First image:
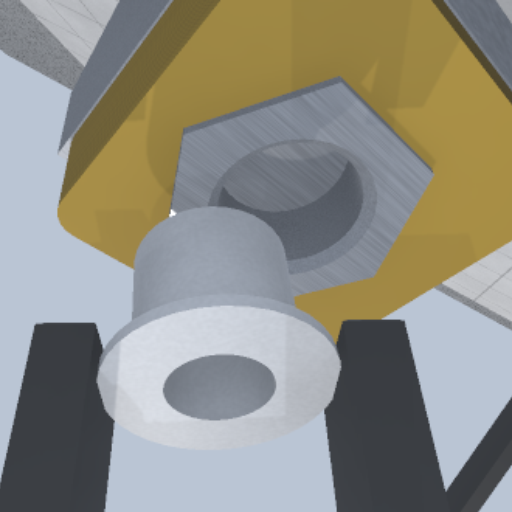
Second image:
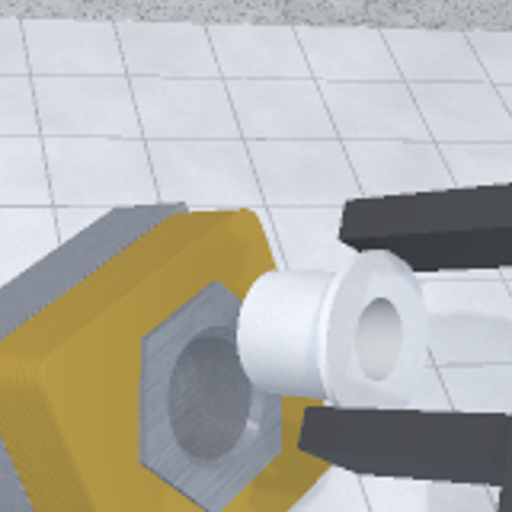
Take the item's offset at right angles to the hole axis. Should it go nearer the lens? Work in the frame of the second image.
Yes
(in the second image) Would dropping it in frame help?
Yes
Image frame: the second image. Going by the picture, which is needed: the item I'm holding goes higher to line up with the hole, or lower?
lower
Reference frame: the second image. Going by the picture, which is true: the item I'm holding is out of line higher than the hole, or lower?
higher
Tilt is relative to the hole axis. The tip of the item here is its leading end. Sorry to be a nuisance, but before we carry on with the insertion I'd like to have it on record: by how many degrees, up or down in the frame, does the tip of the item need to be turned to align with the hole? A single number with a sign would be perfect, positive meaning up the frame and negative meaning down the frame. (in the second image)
-2°
